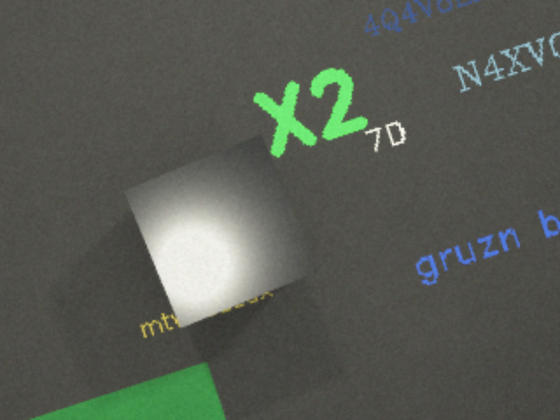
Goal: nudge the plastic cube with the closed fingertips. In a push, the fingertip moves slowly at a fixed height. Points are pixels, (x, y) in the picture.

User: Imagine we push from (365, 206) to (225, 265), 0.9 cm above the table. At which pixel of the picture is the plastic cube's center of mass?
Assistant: (217, 234)

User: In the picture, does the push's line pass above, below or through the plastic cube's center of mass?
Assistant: Below it

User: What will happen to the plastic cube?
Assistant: It slides, and turns clockwise by about 45° (seen from above).
